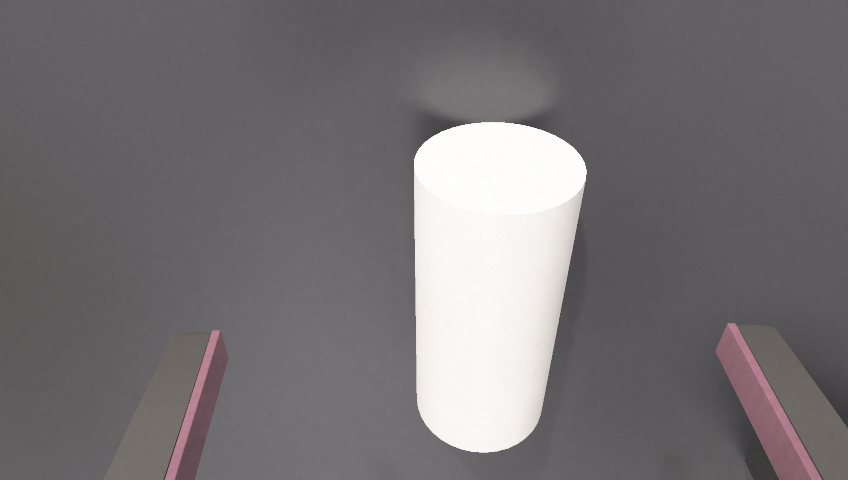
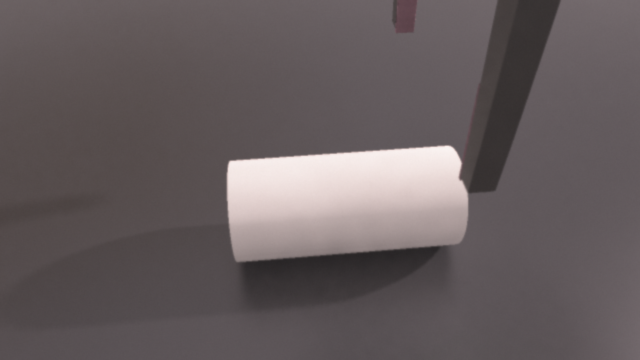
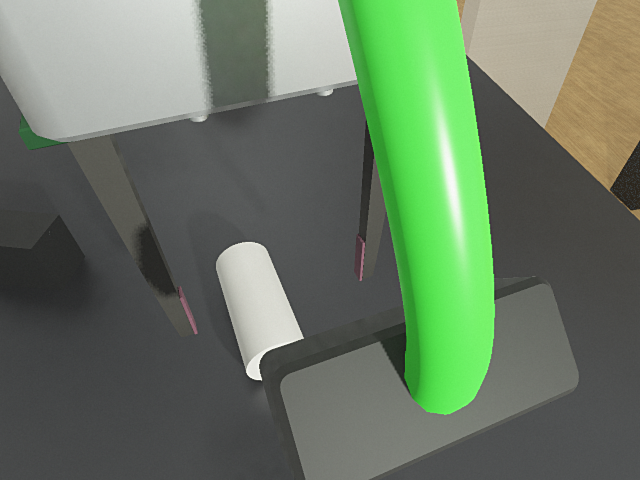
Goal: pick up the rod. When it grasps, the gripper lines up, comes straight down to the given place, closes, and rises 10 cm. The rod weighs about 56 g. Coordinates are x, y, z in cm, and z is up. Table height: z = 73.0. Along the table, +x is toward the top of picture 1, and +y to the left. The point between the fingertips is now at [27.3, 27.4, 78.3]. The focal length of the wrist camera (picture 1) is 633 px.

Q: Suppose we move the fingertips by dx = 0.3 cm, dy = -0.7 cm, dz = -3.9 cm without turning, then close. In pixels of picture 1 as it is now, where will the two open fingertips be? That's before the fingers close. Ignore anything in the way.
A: [301, 185] and [685, 182]

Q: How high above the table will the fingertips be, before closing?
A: 1.4 cm

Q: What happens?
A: It's held firmly, and lifts cleanly.
